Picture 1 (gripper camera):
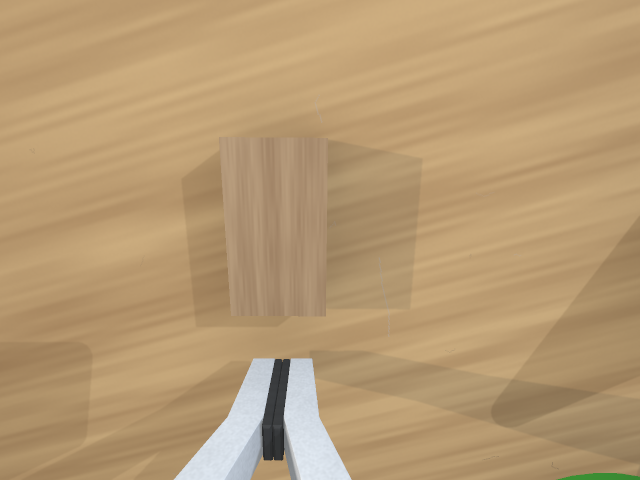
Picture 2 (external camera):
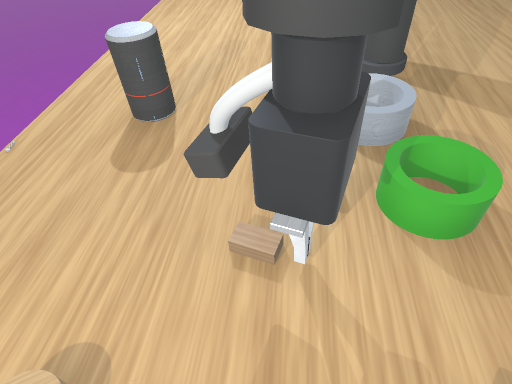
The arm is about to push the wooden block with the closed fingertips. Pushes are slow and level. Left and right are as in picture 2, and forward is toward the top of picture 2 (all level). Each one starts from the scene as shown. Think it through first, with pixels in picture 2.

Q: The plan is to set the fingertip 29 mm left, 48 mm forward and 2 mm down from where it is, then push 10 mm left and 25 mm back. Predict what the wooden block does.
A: Center of mass: [256, 242]
Path: [268, 217] to [258, 236]
The line of the push goes through the center of mass.
That leaves almost no lever to turn it.
Answer: It slides along with almost no turn.

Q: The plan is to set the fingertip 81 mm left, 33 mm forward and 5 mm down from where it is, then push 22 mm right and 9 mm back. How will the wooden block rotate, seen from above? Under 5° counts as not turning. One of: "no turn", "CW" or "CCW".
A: Center of mass: [256, 242]
Path: [216, 232] to [238, 239]
The line of the push goes through the center of mass.
That leaves almost no lever to turn it.
Answer: no turn

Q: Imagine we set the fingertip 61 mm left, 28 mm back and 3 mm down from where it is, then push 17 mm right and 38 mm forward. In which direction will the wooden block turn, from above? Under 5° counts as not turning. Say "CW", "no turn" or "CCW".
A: Center of mass: [256, 242]
Path: [233, 286] to [253, 248]
Looking along the push, its line passes 1 mm right of the center of mass.
That leaves almost no lever to turn it.
Answer: no turn

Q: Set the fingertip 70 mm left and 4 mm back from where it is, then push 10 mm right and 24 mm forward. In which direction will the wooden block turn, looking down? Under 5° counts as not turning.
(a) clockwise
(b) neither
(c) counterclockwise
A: Center of mass: [256, 242]
Path: [224, 261] to [236, 239]
Looking along the push, its line passes 19 mm left of the center of mass.
Pushing on the left turns it clockwise.
Answer: a

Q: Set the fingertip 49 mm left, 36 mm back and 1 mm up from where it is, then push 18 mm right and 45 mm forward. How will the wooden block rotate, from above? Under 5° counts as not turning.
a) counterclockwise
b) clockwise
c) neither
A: Center of mass: [256, 242]
Path: [247, 292] to [267, 246]
Looking along the push, its line passes 13 mm right of the center of mass.
Pushing on the right turns it counterclockwise.
Answer: a
